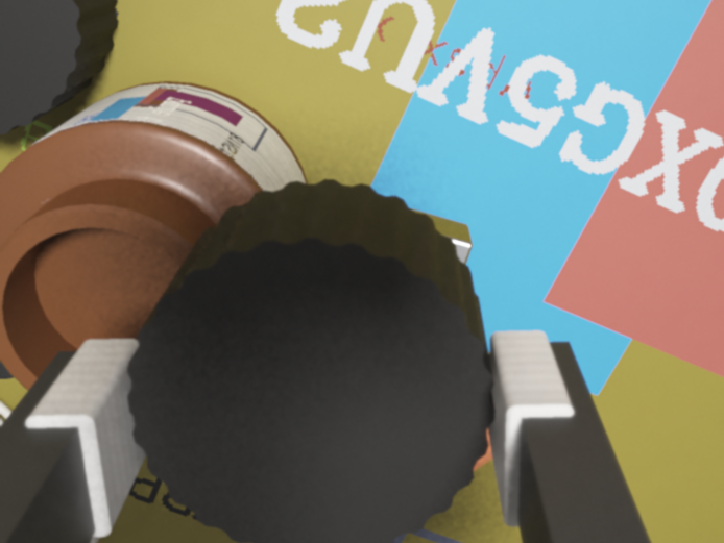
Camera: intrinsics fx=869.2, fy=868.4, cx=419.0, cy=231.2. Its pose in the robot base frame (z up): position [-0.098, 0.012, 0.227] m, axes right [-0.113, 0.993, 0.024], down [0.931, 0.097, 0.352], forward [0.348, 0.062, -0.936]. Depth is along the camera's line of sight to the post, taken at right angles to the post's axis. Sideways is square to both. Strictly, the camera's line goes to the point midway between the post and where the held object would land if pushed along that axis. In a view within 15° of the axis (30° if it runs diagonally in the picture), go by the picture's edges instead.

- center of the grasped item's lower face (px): (328, 325)
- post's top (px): (104, 321)
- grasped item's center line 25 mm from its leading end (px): (313, 398)
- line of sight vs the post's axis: 32°
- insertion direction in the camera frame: [-0.02, -0.35, 0.94]
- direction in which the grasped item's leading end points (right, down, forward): [-0.01, -0.35, 0.94]
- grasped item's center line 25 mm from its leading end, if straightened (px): (315, 399)
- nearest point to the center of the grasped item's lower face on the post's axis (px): (73, 365)
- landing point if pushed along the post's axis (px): (334, 284)
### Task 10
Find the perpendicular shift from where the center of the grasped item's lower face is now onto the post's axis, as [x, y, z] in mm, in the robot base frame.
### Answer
[12.8, -45.6, 0.0]
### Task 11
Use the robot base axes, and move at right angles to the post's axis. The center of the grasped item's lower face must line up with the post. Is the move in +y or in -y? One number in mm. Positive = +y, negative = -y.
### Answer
-46
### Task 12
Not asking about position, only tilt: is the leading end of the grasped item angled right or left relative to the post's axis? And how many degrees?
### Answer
right, 1°
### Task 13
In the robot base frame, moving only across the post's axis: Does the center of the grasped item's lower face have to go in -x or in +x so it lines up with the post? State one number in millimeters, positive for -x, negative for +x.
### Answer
-13
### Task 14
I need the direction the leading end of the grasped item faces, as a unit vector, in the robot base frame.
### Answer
[0.00, 0.01, -1.00]
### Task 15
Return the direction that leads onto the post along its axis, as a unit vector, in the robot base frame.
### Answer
[0.00, 0.00, -1.00]
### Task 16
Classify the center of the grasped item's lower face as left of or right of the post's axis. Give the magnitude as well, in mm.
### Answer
right, 39 mm
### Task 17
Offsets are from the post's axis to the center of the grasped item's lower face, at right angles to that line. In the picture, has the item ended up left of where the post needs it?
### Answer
No
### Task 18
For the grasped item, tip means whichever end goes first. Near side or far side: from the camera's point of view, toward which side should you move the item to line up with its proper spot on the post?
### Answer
Far side
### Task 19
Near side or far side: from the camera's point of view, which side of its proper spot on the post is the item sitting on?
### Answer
Near side
